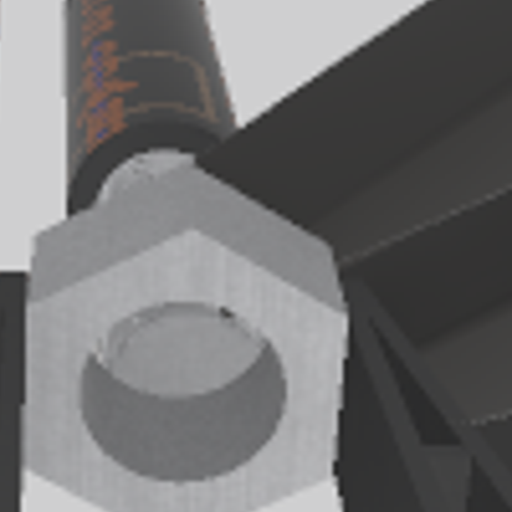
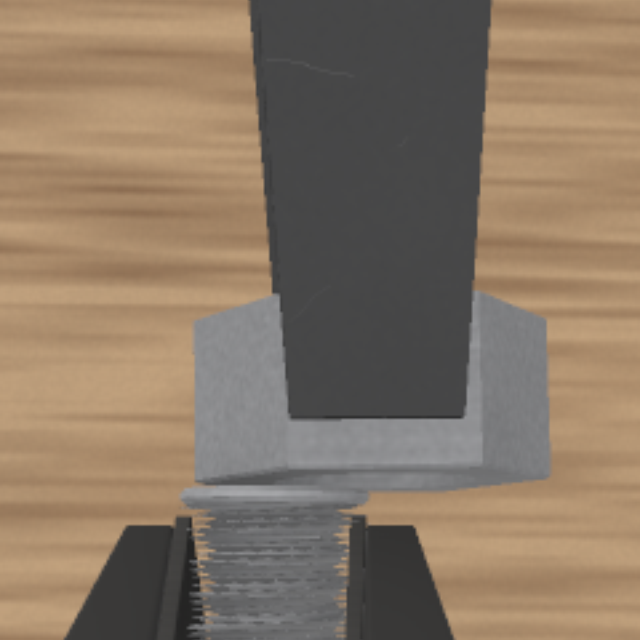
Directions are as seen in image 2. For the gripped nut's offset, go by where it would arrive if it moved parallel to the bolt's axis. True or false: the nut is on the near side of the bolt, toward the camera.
False

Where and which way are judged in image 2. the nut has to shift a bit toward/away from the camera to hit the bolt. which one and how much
toward, 1.8 mm

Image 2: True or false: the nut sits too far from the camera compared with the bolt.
True

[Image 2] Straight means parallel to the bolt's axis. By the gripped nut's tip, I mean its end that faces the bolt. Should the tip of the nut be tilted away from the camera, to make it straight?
Yes

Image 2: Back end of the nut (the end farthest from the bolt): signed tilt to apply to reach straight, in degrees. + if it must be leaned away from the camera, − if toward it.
-1.9°

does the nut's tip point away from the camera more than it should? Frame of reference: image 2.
no

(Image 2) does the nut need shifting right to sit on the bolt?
no
